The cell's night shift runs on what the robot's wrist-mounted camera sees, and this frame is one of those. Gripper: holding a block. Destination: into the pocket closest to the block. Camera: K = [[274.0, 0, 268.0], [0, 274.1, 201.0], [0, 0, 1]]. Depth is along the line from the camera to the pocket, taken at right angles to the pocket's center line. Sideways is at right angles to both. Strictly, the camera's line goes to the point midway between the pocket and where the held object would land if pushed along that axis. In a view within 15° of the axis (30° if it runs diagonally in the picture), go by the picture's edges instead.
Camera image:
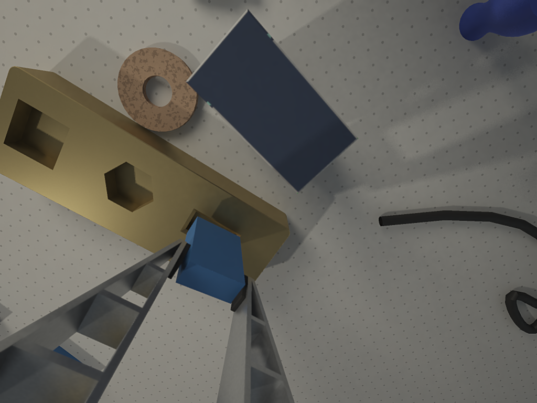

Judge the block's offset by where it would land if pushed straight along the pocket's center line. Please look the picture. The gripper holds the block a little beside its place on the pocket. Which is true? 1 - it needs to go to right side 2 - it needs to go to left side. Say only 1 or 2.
2
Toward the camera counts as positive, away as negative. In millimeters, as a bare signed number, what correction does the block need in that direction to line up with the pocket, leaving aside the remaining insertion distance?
-4
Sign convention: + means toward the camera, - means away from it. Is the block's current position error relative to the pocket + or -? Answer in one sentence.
The error is +.
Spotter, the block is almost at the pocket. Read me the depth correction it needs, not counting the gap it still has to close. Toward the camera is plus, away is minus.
-4 mm
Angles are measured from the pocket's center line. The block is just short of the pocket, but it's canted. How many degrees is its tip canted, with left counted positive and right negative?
+9°
